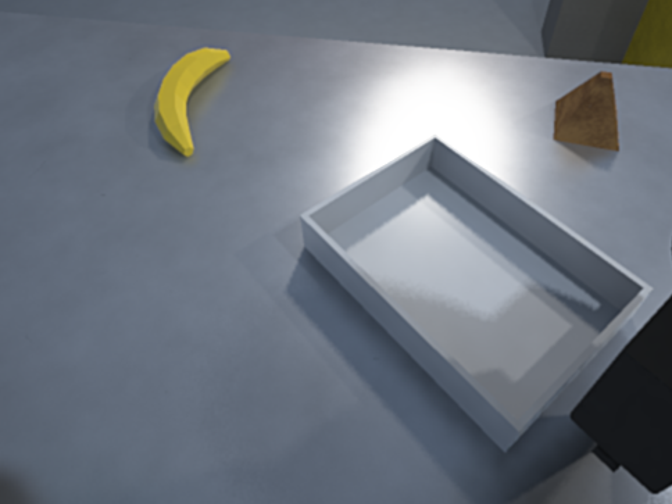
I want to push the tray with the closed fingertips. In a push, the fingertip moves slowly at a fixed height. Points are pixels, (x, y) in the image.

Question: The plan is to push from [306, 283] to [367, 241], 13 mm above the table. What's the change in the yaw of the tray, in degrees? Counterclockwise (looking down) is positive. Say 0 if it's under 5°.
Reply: -16
